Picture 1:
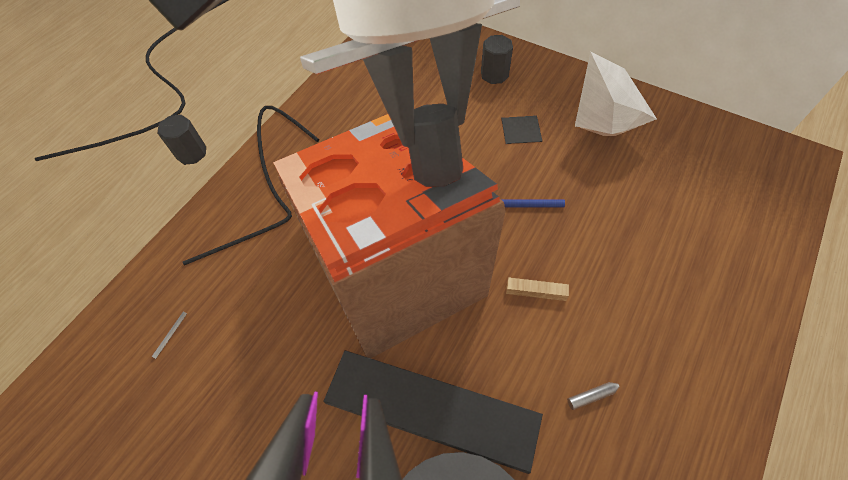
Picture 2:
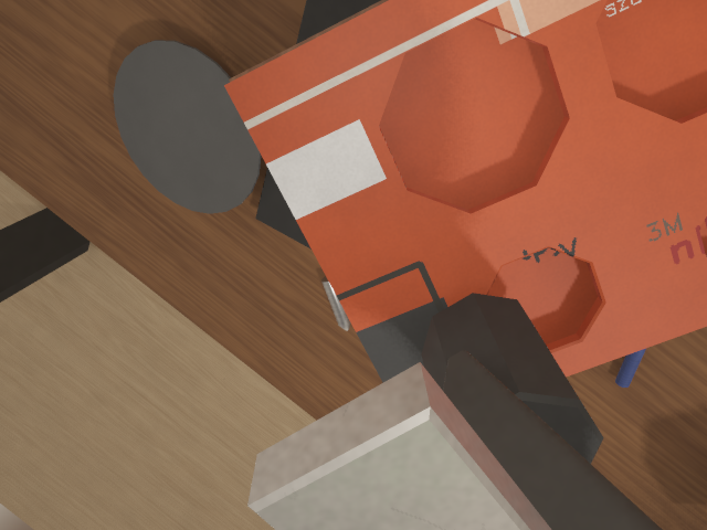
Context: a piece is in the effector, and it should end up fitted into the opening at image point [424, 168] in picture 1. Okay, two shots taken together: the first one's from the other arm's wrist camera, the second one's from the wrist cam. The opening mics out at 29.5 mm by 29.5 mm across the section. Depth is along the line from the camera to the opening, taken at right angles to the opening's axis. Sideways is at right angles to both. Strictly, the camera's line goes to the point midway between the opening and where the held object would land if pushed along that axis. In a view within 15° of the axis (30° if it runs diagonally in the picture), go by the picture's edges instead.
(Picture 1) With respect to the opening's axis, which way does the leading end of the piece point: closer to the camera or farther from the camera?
closer
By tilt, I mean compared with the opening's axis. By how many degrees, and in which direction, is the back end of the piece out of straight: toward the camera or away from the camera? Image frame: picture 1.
3°, away from the camera
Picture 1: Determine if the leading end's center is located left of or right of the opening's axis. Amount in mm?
right, 8 mm
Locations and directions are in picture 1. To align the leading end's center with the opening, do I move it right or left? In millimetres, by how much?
left, 8 mm
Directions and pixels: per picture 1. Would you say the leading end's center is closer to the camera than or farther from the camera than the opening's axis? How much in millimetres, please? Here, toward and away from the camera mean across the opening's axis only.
closer, 18 mm
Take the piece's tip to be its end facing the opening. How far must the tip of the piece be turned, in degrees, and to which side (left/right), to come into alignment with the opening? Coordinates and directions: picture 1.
4 degrees, right
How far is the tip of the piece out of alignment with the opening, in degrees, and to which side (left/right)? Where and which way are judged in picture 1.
4 degrees, left
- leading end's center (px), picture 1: (439, 175)
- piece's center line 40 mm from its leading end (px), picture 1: (429, 113)
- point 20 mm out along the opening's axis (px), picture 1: (417, 141)
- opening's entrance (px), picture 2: (543, 304)
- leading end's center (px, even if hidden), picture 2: (478, 340)
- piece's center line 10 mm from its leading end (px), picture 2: (487, 363)
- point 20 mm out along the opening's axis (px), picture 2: (569, 342)
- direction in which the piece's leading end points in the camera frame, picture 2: [-0.04, -0.43, 0.90]
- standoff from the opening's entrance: 3 mm
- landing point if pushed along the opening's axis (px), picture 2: (476, 335)
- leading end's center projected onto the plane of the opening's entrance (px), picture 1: (440, 179)
